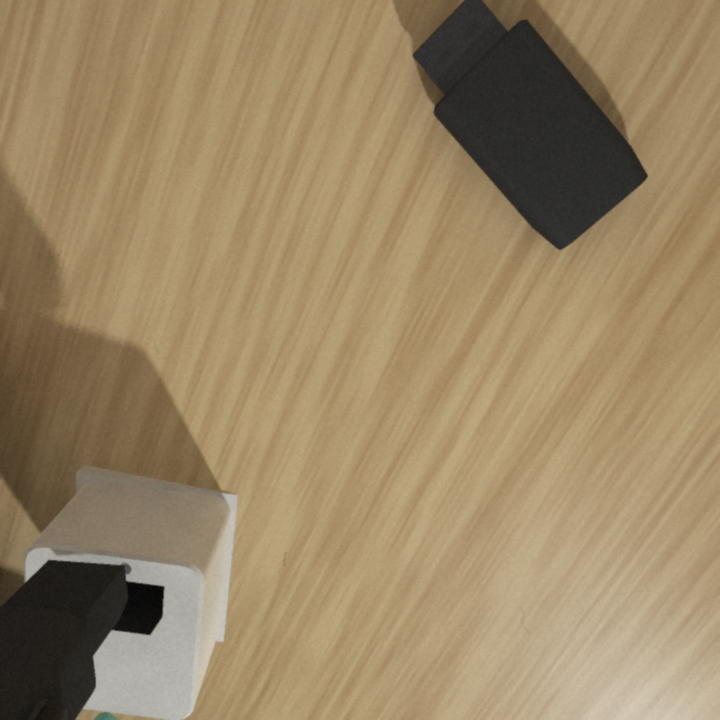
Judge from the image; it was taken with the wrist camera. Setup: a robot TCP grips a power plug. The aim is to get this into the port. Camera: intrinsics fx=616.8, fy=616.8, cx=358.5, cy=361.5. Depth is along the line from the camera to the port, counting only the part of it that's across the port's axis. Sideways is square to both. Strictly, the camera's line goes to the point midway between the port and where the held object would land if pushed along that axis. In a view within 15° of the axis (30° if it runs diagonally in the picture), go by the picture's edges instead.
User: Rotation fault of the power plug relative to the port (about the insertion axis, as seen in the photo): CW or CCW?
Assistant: CCW
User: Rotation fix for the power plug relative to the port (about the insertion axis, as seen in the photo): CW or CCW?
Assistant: CW
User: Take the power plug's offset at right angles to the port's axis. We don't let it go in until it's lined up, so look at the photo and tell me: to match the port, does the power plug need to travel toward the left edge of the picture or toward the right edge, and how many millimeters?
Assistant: Toward the right edge, 7 mm
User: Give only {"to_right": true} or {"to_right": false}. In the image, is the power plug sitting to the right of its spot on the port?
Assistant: {"to_right": false}
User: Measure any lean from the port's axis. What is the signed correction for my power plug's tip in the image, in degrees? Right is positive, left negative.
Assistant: -5.1°
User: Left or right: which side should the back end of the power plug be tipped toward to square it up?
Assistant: Right
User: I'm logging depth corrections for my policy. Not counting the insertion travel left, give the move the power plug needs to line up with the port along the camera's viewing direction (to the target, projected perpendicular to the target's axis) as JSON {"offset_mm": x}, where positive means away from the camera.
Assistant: {"offset_mm": 6}
